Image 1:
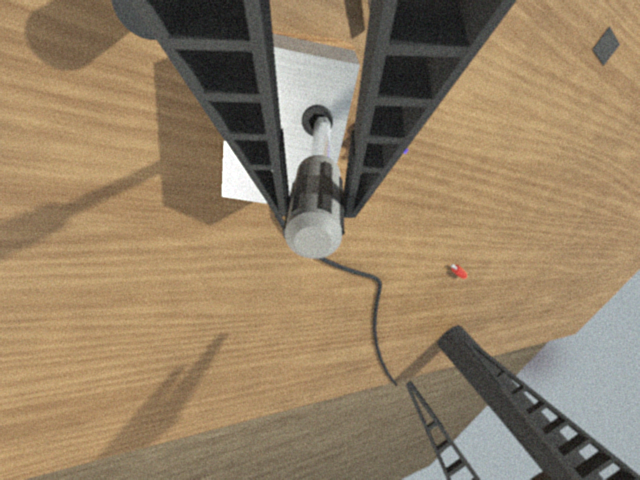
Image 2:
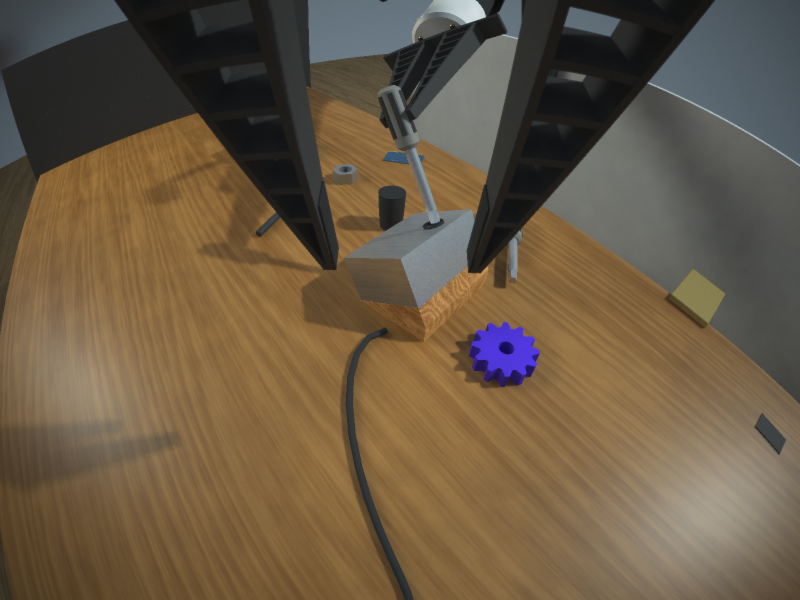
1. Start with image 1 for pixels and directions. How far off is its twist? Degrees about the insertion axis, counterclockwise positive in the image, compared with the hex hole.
+9
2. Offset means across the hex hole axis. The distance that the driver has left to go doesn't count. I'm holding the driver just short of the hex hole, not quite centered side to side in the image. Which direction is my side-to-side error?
Rightward.
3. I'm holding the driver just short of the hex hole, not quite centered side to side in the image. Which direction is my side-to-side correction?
Leftward.
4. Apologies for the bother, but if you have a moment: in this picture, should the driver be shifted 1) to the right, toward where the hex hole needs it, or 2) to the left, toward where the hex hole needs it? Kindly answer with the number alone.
2
